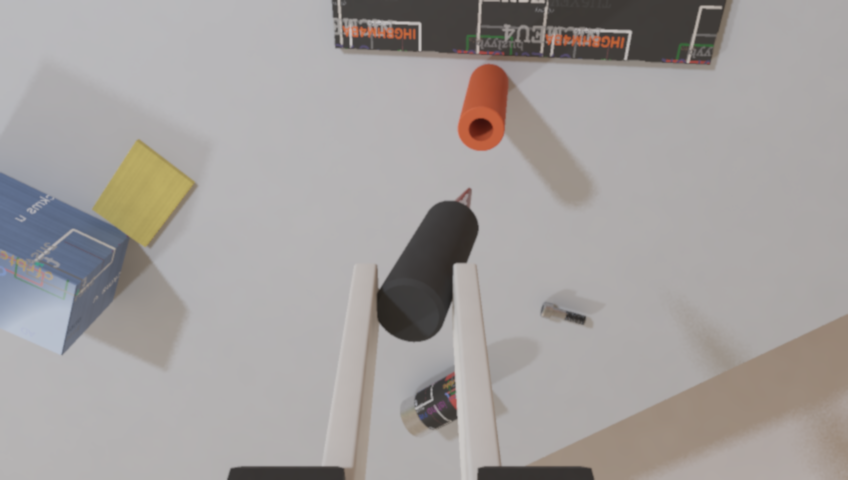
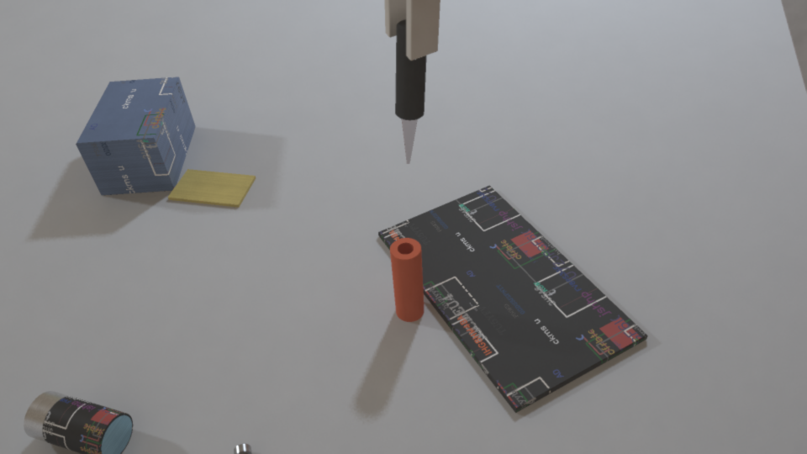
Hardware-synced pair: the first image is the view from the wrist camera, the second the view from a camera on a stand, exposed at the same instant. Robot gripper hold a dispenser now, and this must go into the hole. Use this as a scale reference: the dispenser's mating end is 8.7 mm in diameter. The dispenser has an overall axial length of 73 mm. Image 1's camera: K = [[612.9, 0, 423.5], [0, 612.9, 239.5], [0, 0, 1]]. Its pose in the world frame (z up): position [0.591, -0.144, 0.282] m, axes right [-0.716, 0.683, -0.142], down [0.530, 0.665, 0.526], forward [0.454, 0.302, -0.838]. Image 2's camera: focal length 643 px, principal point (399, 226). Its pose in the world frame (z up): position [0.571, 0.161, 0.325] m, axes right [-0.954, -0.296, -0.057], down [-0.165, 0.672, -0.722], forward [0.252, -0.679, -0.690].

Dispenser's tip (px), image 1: (469, 190)
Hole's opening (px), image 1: (480, 129)
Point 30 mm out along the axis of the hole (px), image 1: (475, 162)
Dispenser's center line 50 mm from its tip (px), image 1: (433, 262)
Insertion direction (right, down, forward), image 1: [0.14, -0.53, 0.84]
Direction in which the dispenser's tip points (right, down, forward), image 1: [0.23, -0.40, 0.89]
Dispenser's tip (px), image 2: (408, 163)
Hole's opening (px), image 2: (405, 248)
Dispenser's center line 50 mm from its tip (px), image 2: (410, 71)
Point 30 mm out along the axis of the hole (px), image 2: (402, 210)
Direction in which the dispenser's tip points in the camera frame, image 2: [-0.02, 0.81, 0.58]
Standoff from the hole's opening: 60.9 mm
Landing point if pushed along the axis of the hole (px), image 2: (413, 245)
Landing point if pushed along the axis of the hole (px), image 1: (482, 117)
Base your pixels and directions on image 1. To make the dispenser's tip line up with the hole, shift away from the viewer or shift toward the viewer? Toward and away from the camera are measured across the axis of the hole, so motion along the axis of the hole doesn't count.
Away
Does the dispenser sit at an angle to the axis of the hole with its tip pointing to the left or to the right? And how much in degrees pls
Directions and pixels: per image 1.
Right, 6°
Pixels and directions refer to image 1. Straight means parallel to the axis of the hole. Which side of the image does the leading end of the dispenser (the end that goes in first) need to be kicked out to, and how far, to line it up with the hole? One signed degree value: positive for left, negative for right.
6°
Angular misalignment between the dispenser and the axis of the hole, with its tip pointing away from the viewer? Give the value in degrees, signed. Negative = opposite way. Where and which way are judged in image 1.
+7
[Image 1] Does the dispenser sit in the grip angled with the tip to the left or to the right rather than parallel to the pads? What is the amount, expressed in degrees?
Right, 13°
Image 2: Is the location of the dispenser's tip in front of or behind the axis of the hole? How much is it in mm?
Behind, 2.1 mm
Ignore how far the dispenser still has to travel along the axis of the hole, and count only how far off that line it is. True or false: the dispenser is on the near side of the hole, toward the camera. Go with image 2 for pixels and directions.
False
